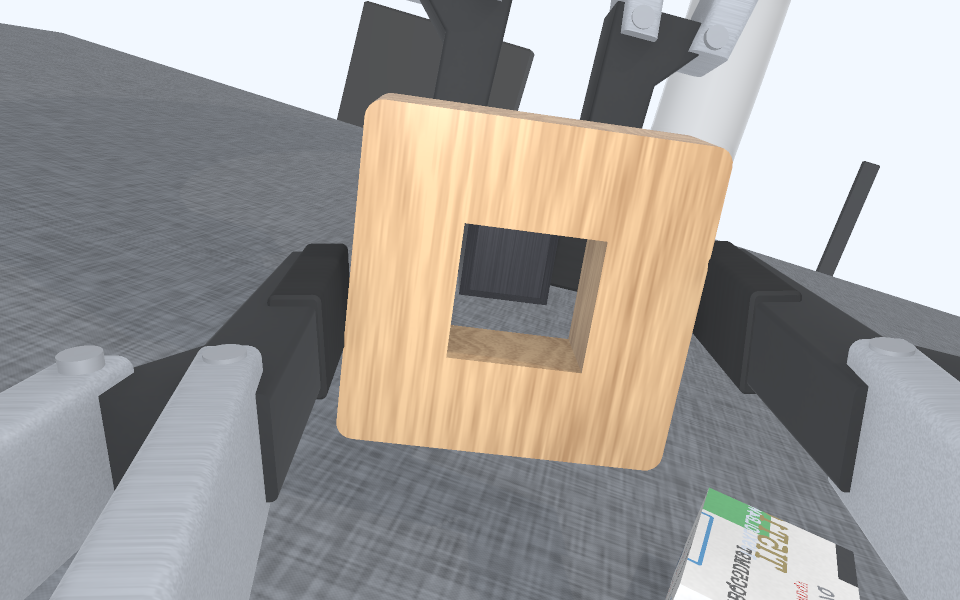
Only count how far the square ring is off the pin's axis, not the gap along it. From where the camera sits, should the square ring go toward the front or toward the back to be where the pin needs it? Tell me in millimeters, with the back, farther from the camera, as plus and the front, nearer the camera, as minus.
-2.1 mm
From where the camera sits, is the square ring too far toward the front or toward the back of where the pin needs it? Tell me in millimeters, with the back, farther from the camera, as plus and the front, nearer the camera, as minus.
+2.1 mm
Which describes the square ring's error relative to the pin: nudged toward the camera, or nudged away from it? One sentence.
It's nudged away from the camera.
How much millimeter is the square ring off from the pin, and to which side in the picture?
0.6 mm to the right
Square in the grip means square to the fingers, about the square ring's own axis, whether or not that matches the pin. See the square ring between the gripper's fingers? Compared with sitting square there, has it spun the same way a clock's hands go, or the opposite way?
It has spun the same way as a clock's hands, by 8°.
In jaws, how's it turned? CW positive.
+8°
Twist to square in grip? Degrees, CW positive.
-8°
